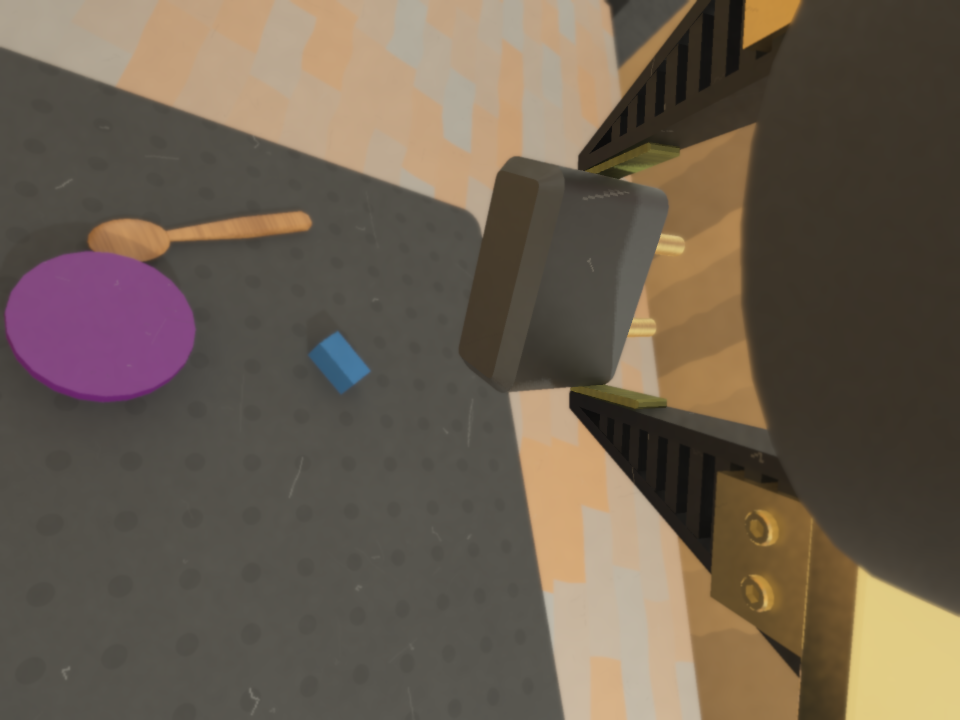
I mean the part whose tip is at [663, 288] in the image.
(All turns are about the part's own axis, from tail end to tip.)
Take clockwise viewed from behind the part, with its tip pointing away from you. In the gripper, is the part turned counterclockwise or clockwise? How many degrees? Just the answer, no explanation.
Clockwise, 19°
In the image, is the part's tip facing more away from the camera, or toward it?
Away
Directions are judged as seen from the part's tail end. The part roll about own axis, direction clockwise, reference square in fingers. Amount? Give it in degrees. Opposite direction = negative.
19
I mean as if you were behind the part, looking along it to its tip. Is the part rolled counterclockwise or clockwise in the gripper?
Clockwise
